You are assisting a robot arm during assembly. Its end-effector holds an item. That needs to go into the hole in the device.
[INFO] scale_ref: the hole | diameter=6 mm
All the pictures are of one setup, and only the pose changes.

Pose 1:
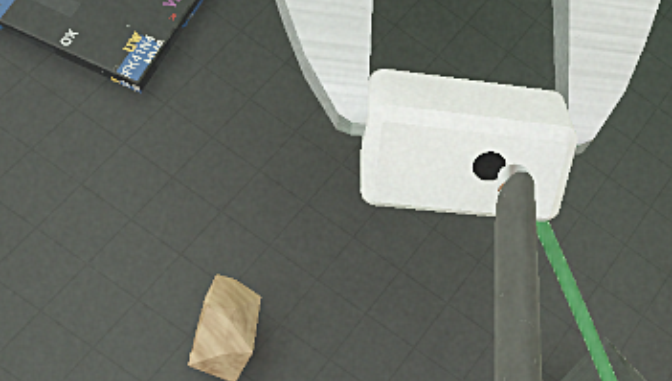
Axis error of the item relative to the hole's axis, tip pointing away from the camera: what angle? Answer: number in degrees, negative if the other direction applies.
-8.9
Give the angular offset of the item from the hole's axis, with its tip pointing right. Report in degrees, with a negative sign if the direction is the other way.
8.4
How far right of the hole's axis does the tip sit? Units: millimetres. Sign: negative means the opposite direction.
3.9
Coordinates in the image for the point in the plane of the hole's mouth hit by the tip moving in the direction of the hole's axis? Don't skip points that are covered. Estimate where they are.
[506, 144]

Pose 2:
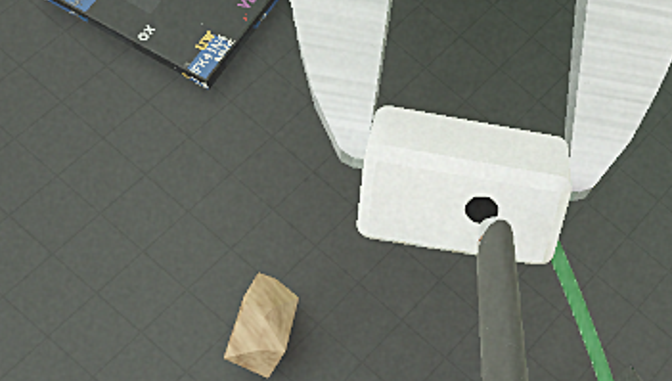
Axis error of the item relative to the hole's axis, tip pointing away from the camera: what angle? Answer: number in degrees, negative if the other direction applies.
0.0
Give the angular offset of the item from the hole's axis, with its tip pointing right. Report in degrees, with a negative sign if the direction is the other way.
-3.6
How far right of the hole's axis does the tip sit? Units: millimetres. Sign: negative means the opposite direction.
2.3
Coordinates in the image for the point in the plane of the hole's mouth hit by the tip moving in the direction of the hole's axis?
[494, 210]

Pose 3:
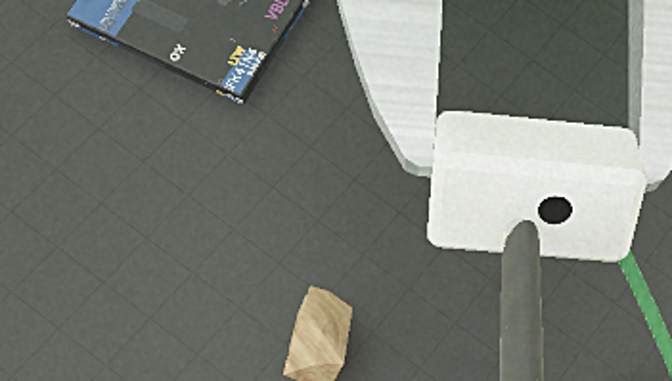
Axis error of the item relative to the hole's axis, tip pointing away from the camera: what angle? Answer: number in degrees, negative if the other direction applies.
0.8
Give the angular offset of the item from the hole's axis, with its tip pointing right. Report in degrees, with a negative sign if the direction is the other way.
1.5
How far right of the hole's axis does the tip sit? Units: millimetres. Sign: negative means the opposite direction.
-6.4
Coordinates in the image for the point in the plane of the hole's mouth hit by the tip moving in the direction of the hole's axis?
[520, 226]

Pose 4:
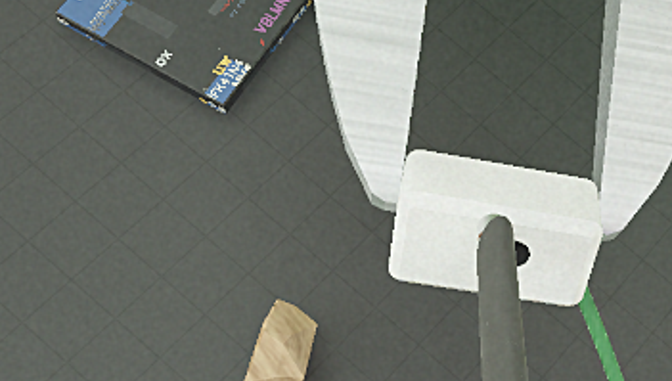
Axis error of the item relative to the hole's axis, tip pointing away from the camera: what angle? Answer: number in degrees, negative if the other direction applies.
-1.0
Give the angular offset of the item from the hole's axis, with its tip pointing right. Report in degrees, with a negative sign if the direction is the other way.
-3.6
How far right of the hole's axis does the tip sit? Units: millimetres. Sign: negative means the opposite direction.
-3.6
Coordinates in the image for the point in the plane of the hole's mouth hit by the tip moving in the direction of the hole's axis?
[493, 220]

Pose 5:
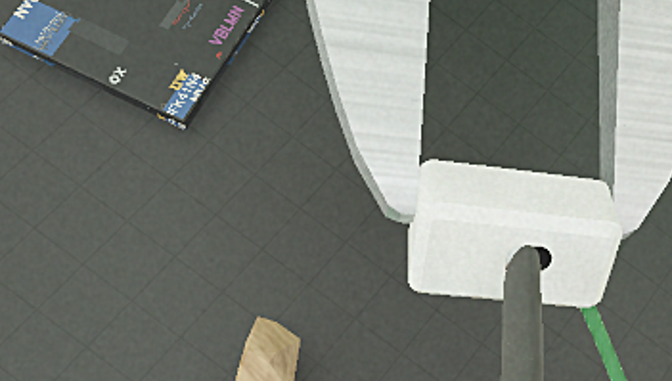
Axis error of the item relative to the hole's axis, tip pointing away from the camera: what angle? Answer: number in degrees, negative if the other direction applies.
5.5
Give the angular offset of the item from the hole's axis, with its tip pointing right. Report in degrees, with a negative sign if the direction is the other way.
4.9
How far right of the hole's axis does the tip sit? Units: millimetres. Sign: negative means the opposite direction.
-2.4
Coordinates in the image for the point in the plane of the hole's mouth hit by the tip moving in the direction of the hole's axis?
[521, 255]

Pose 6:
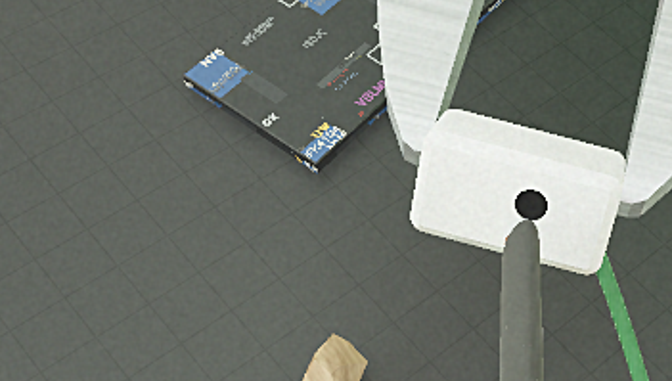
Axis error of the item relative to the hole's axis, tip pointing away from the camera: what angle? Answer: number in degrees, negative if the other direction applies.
-8.9
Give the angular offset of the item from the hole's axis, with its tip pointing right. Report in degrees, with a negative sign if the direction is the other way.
-12.0
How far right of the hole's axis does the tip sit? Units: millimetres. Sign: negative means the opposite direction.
-0.2
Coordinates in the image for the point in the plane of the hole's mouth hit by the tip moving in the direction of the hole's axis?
[526, 215]
